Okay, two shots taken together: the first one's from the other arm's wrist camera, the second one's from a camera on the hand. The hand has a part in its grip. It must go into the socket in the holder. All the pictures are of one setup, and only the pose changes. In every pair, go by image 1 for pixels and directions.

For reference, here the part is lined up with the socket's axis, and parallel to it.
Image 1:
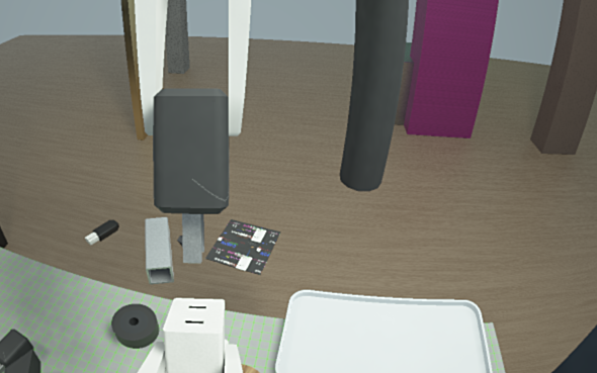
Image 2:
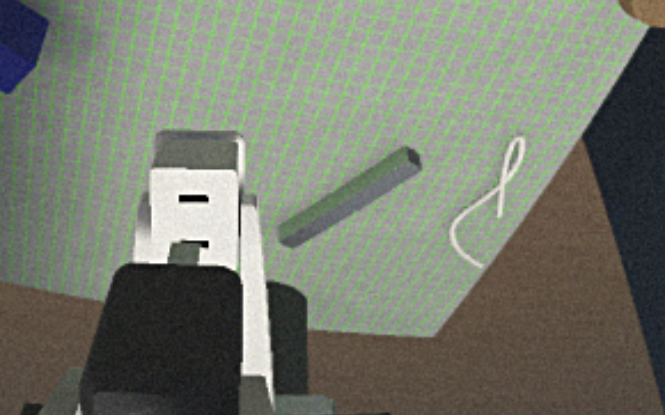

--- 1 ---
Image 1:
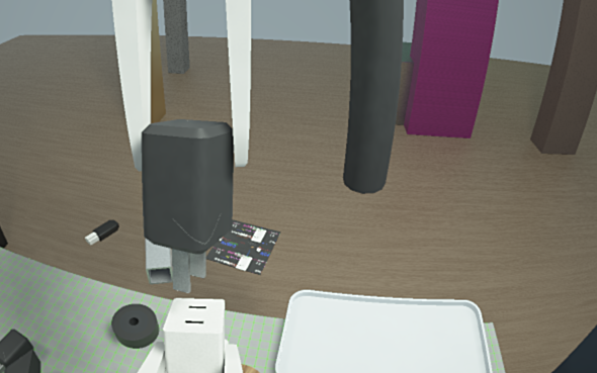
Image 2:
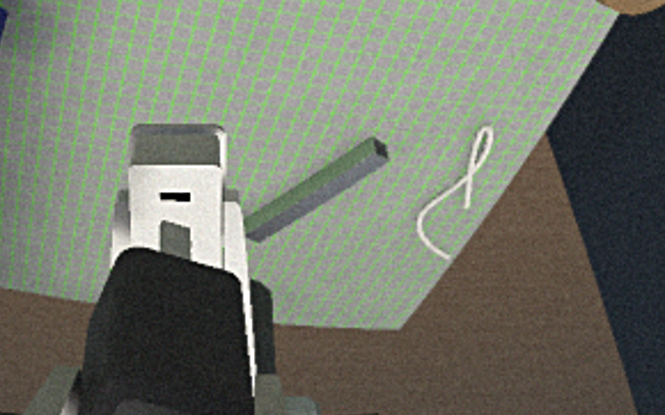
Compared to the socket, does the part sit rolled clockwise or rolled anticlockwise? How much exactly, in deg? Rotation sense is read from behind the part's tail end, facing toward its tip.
21° clockwise
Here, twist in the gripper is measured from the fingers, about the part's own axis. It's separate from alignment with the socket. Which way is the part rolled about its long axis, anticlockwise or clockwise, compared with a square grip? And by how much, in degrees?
22° clockwise
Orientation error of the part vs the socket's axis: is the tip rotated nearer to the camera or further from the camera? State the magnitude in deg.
7° further
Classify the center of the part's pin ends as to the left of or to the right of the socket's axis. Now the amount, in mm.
2 mm left

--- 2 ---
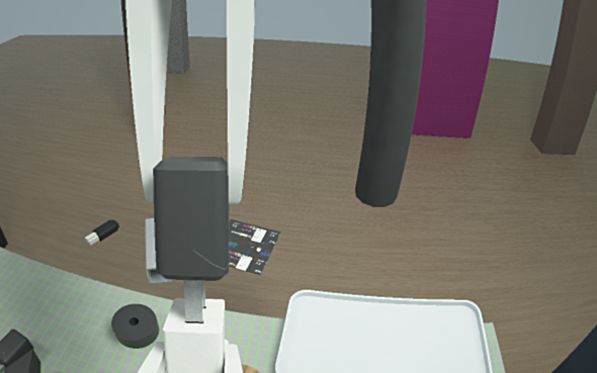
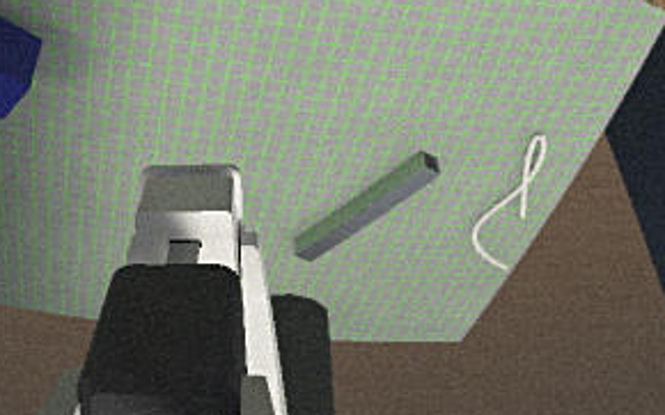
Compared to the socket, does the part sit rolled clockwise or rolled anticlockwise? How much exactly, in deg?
0°
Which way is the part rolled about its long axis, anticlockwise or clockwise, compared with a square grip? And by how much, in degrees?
3° anticlockwise
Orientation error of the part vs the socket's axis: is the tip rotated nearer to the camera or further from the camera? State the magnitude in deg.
0°
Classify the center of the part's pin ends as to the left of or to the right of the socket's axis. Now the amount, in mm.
0 mm
